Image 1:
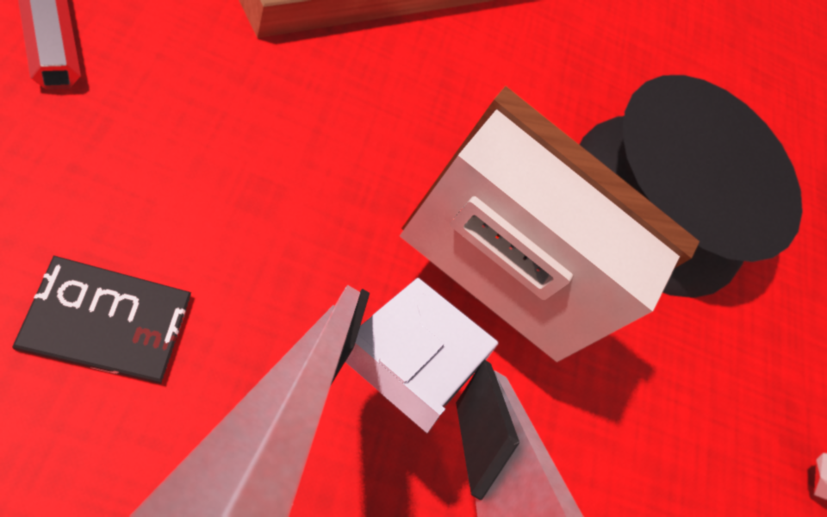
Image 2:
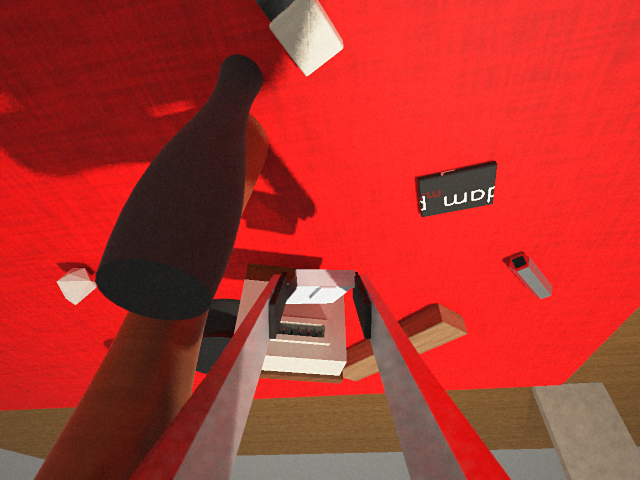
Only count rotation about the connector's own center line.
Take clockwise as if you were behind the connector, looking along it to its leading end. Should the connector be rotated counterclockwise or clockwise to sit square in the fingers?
clockwise

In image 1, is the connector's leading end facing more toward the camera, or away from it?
away

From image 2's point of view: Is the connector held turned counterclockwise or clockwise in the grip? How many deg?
counterclockwise, 6 degrees

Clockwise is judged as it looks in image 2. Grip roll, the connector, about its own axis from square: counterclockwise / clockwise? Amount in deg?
counterclockwise, 6 degrees

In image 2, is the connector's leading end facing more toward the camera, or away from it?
away
